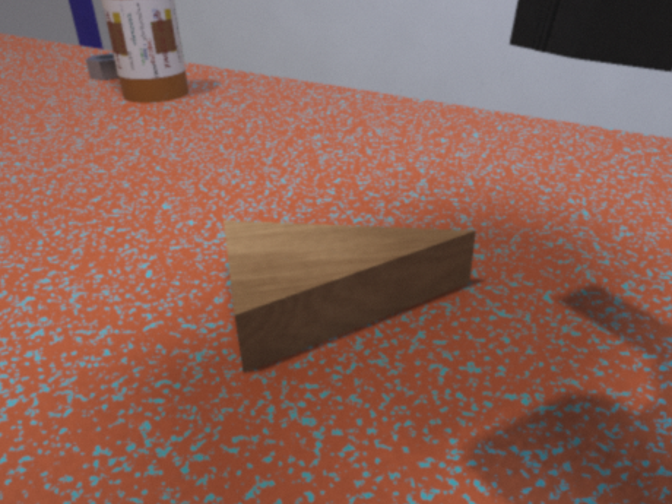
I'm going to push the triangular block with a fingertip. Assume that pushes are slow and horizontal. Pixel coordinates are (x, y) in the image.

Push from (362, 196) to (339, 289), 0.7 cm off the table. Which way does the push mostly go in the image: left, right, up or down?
down

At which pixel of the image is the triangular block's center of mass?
(316, 278)

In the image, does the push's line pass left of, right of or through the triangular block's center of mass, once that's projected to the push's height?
Right of it

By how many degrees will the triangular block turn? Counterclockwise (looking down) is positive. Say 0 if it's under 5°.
-16
